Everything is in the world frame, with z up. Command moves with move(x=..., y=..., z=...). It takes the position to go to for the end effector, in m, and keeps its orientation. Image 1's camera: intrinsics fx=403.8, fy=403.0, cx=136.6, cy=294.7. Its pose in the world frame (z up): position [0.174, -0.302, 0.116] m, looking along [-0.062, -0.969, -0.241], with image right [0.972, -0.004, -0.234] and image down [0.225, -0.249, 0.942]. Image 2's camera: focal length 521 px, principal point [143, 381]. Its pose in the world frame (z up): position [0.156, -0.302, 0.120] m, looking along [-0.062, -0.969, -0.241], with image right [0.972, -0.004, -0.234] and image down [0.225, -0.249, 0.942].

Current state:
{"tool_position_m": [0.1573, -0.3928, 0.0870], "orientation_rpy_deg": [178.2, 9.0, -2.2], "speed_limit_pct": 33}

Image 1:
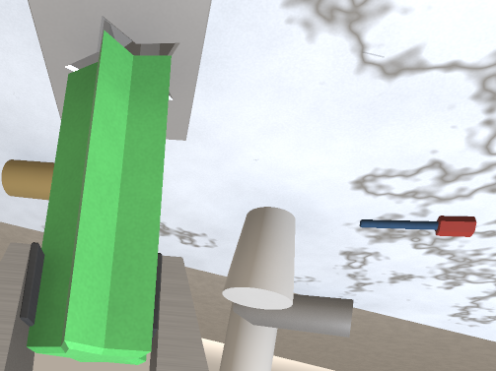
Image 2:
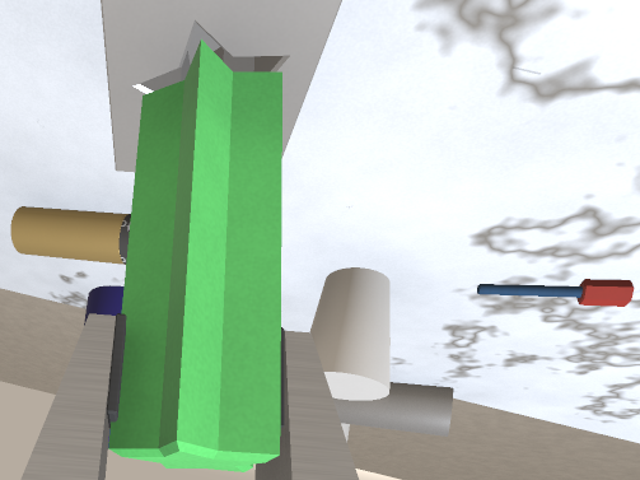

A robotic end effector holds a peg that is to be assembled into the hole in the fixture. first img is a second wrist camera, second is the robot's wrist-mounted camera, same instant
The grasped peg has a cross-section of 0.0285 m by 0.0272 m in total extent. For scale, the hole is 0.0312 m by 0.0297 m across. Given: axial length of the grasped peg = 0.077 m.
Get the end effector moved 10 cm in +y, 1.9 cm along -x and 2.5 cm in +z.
move(x=0.1383, y=-0.2928, z=0.1120)
